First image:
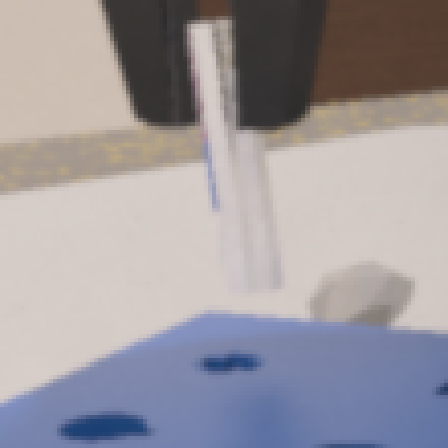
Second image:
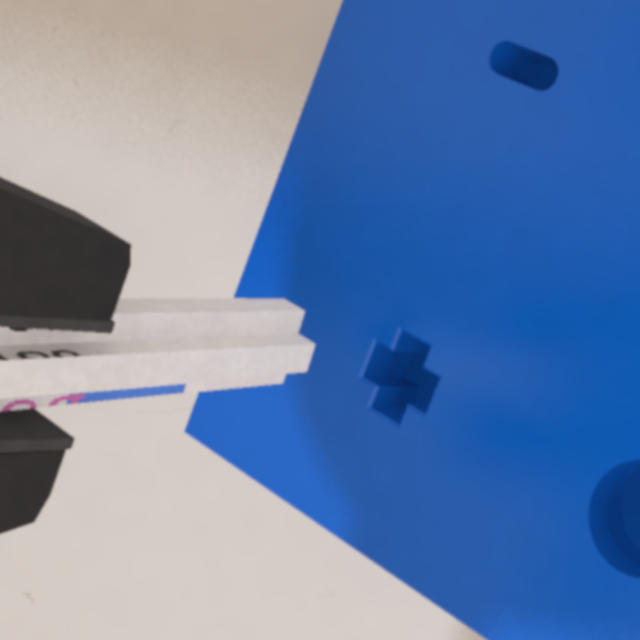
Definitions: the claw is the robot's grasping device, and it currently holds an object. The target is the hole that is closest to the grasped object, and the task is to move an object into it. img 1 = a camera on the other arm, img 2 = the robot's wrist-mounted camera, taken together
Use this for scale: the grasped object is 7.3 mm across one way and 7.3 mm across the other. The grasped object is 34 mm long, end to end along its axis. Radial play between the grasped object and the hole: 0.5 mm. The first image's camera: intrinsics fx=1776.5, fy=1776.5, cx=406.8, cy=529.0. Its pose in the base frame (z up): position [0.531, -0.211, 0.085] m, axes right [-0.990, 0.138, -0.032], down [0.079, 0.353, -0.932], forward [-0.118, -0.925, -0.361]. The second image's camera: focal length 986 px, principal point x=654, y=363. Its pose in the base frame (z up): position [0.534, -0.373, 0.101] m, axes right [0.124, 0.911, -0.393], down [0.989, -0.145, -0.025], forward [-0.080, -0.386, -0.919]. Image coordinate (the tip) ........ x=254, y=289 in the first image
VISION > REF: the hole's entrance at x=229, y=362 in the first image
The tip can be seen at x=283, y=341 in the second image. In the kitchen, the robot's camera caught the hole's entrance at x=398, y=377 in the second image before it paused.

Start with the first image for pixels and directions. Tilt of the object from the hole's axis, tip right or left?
right

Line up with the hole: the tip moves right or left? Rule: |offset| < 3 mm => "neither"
left

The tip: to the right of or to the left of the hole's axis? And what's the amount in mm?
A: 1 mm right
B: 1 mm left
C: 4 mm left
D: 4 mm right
D

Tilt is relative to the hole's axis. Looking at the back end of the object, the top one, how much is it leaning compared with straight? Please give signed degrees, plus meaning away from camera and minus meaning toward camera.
+3°

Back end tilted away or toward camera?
away

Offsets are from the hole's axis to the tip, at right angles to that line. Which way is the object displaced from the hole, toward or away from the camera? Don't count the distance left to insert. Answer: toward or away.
away
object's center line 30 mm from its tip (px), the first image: x=220, y=53
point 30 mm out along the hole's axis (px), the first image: x=212, y=126
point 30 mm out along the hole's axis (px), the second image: x=122, y=371
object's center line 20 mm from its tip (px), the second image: x=74, y=351
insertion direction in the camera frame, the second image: [0.39, 0.02, 0.92]
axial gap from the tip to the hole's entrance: 8 mm
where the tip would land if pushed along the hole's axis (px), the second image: x=341, y=344
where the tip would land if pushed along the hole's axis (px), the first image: x=258, y=347
